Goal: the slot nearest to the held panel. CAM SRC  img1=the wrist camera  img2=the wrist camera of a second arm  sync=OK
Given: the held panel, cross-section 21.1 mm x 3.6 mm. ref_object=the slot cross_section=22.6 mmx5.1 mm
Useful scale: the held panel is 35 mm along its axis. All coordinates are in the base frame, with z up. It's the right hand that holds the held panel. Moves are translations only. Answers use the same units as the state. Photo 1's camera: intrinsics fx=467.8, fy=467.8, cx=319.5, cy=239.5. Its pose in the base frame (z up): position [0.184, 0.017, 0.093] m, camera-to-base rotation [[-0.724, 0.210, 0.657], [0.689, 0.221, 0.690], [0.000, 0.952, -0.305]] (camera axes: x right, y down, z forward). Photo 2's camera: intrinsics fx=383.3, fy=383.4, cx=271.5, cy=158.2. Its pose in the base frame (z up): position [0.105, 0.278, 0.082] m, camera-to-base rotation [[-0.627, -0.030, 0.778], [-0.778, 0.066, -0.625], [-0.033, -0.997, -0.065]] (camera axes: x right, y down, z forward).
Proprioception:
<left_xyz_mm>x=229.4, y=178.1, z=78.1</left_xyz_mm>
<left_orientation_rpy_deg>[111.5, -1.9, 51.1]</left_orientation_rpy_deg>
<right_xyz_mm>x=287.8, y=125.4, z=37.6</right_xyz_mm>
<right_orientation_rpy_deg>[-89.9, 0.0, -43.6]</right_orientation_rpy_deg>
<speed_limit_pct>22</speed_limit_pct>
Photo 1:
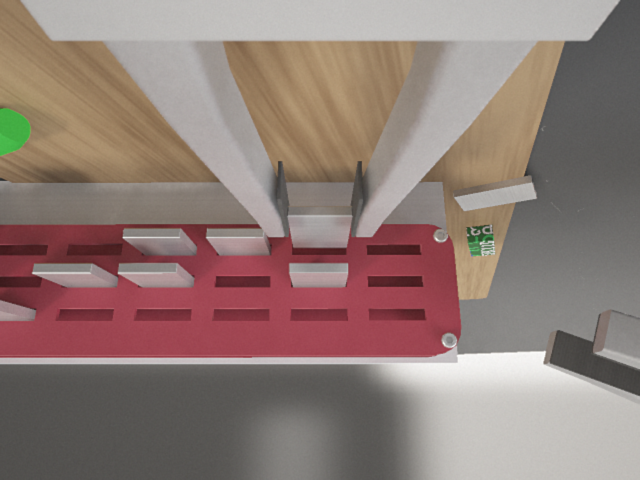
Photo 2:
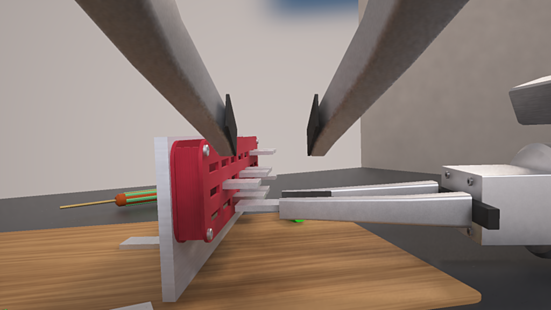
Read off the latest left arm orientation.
[111.5, -1.9, 51.1]
